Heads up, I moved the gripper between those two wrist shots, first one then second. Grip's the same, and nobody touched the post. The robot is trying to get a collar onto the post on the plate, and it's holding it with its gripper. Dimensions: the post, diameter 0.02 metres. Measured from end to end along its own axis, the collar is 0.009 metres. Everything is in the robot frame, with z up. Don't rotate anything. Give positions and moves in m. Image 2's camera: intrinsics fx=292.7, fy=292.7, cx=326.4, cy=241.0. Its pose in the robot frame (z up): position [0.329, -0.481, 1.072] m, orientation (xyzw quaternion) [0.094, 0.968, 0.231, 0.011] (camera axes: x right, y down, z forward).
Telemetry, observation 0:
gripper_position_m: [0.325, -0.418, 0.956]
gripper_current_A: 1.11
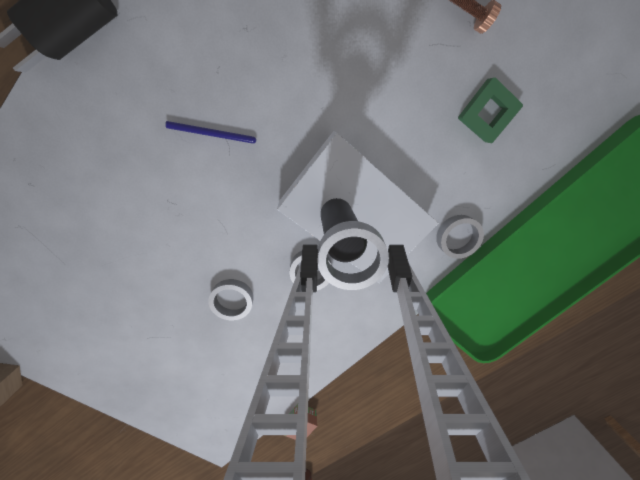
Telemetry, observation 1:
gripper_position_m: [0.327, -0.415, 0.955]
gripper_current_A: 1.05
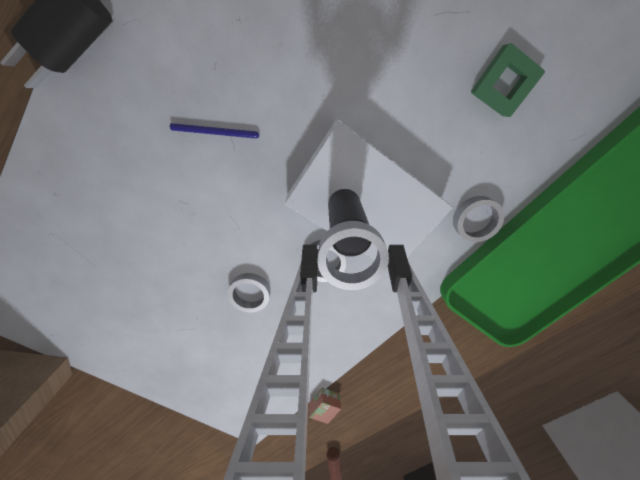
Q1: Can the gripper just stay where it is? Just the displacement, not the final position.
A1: [0.000, 0.000, 0.000]
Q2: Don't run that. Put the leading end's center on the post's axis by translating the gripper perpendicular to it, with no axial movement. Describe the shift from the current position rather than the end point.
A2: [-0.001, -0.006, 0.000]
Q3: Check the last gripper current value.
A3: 1.05 A
